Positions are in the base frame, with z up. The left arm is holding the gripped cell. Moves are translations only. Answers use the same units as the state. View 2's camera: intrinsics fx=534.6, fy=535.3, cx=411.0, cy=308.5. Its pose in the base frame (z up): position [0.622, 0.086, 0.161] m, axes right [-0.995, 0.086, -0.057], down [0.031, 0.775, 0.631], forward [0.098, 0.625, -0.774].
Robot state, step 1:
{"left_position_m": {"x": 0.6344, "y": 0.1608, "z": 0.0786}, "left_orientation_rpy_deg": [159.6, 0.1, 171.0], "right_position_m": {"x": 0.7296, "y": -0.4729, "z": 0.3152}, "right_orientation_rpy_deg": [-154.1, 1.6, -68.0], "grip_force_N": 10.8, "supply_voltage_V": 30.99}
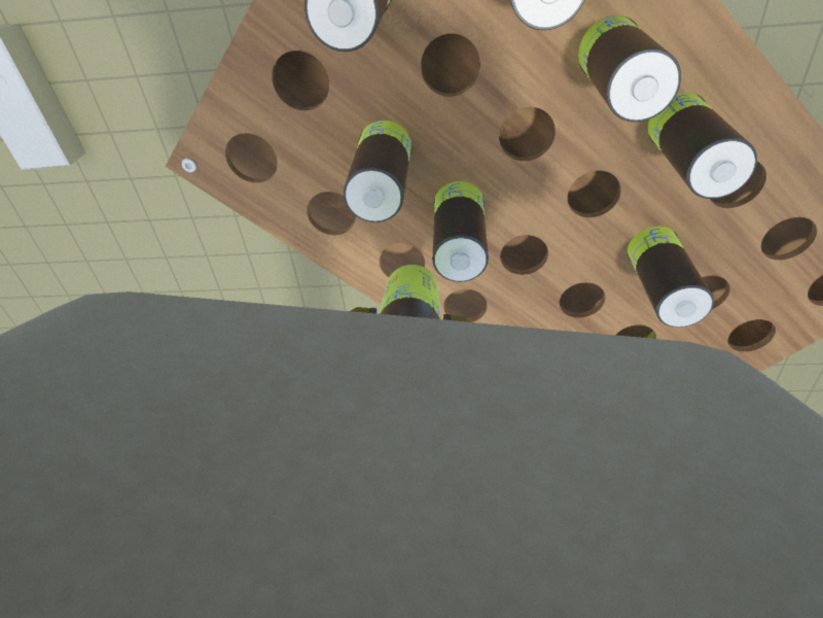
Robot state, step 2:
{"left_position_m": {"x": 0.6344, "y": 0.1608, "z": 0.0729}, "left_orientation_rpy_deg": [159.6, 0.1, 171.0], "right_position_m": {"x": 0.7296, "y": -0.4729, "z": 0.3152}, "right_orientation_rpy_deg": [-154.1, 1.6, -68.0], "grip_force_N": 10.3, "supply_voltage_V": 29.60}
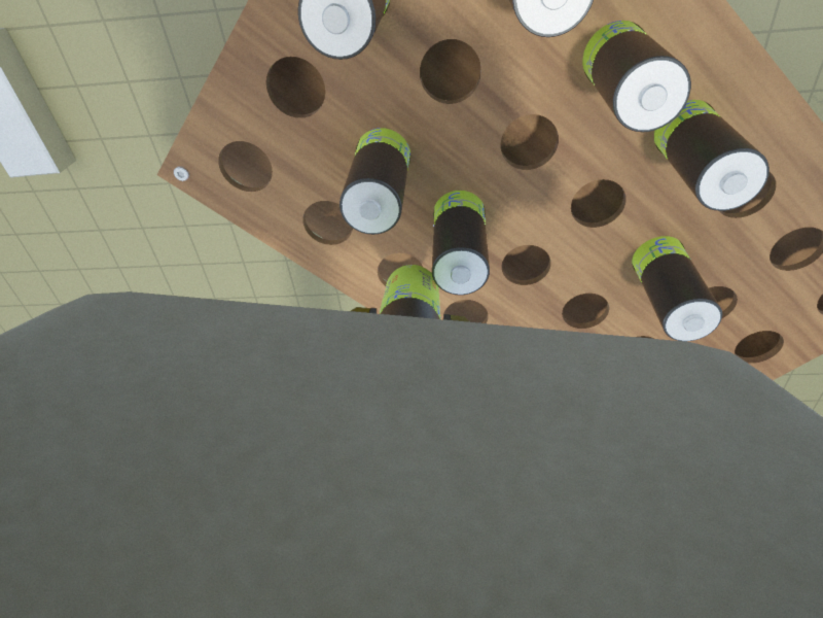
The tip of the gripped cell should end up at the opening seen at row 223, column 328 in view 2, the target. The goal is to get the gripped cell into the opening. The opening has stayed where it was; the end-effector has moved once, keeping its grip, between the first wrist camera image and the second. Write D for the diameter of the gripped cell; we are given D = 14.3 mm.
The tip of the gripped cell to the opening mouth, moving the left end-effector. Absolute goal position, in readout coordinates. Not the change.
{"x": 0.6600, "y": 0.1516, "z": 0.0509}

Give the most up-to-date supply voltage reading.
29.60 V

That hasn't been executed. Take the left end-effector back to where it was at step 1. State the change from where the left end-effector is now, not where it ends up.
{"x": 0.0000, "y": 0.0000, "z": 0.0057}
